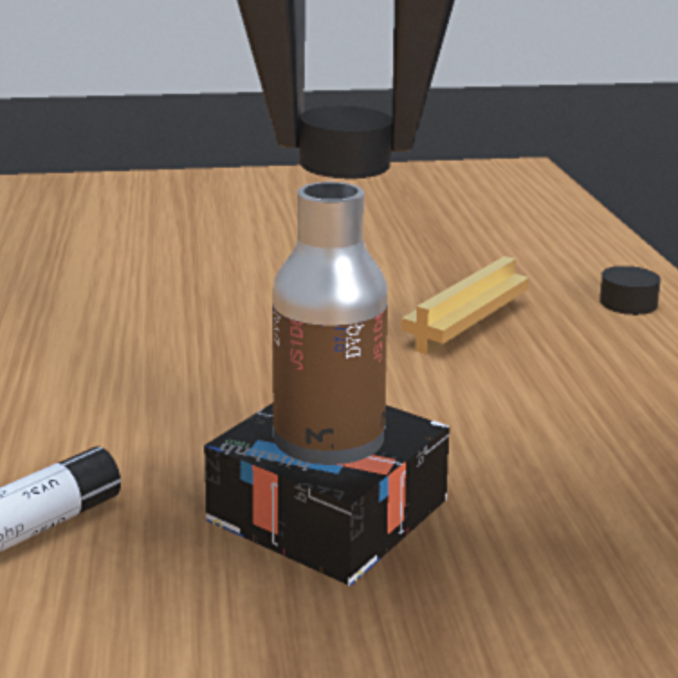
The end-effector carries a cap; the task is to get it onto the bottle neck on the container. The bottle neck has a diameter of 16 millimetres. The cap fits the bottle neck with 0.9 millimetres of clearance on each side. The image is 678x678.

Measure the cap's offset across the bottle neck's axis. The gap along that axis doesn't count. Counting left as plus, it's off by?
-3 mm
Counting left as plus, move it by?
3 mm
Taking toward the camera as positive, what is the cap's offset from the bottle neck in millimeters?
2 mm
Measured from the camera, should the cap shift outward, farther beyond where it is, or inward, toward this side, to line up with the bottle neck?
Outward
